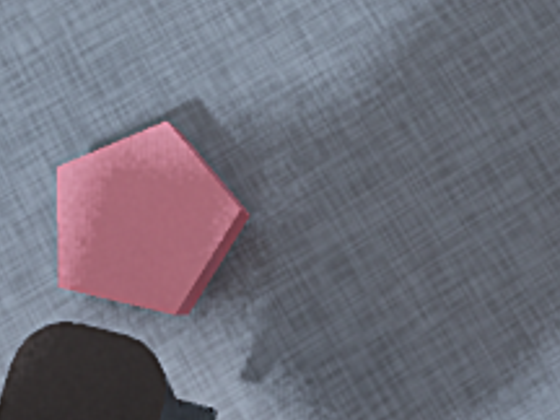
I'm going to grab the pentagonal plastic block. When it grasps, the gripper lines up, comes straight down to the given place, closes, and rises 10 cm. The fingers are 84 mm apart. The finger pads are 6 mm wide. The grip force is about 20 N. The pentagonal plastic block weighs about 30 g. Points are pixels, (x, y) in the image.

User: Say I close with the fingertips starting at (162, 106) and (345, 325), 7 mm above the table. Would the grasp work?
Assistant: No
